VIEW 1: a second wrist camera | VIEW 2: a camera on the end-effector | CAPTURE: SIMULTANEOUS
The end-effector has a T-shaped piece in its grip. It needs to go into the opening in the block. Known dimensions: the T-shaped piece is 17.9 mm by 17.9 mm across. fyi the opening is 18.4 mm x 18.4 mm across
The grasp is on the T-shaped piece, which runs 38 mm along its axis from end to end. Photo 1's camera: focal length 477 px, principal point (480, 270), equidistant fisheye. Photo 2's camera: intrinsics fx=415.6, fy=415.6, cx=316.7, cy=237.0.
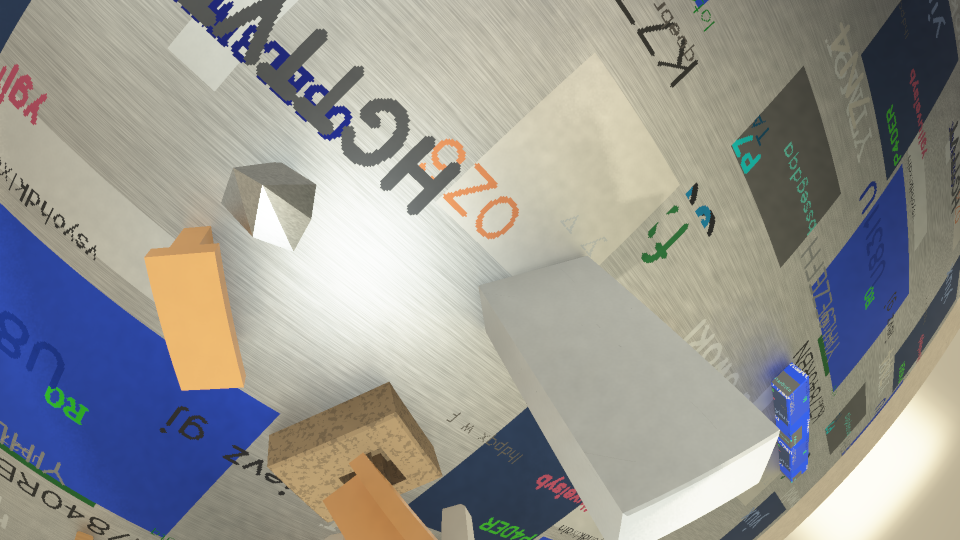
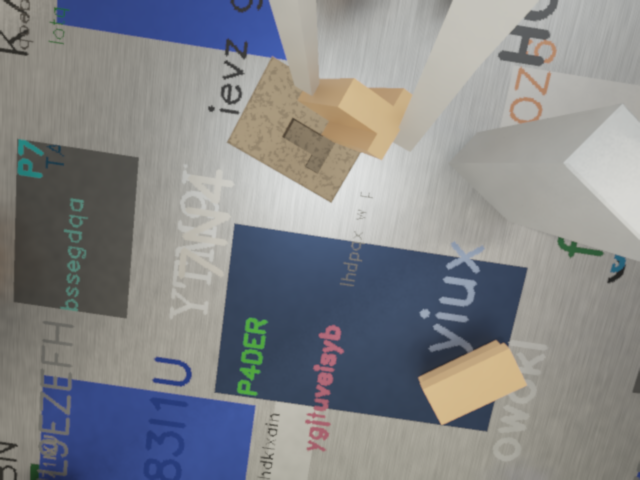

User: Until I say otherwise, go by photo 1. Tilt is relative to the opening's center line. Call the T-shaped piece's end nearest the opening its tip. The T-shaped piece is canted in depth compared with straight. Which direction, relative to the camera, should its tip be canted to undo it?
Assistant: Toward the camera

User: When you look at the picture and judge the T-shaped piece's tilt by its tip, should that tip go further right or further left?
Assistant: The tip should go further right.

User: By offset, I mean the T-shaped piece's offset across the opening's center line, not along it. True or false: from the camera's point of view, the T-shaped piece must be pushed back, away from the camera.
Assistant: True

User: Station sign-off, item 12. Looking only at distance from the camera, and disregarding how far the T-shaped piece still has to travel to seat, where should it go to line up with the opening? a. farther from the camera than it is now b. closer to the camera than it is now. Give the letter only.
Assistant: a

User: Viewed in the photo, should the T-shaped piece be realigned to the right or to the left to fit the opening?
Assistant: Right
